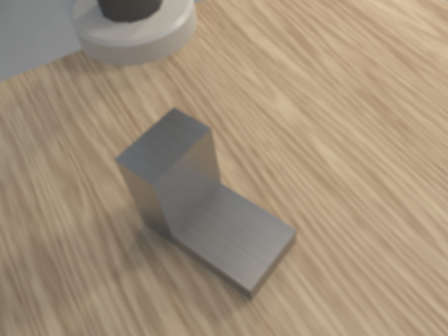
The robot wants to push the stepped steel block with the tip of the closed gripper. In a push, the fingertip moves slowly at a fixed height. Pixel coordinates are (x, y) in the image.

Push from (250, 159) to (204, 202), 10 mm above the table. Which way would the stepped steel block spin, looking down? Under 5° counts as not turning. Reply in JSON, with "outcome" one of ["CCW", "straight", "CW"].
{"outcome": "straight"}
